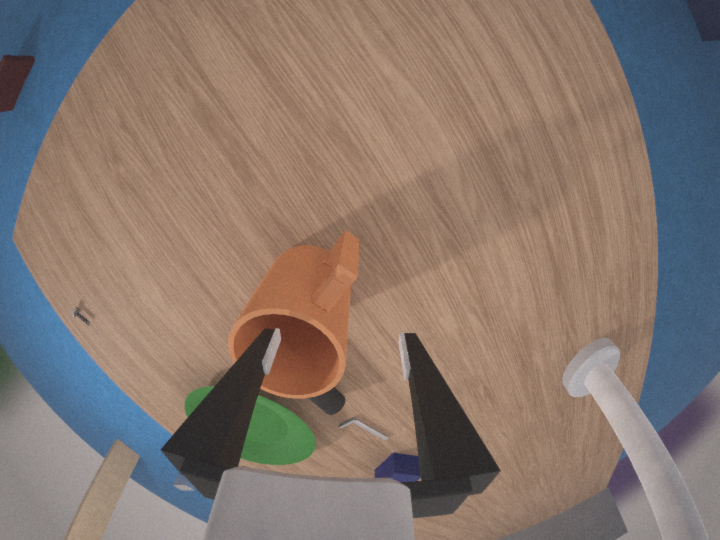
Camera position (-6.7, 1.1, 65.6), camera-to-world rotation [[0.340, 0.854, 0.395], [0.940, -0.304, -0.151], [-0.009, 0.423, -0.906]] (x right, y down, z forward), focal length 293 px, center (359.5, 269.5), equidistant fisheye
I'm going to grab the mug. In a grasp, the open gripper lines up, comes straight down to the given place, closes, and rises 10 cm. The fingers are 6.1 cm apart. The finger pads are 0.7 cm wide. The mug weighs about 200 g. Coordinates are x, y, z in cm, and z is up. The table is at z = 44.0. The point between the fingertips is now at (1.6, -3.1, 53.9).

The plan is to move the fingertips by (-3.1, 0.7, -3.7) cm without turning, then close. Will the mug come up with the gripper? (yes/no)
no

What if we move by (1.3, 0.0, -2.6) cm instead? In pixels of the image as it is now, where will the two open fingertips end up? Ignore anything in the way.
(300, 323) and (400, 326)

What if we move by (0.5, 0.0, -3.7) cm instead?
(297, 304) and (395, 307)

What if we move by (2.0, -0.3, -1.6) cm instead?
(298, 343) and (400, 345)

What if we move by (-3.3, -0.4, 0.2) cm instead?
(242, 284) and (371, 288)

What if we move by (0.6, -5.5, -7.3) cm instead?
(247, 299) and (322, 302)

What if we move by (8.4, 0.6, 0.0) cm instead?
(349, 424) and (438, 422)

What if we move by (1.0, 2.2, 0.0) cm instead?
(327, 338) and (444, 339)

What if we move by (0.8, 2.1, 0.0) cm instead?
(322, 336) and (441, 337)
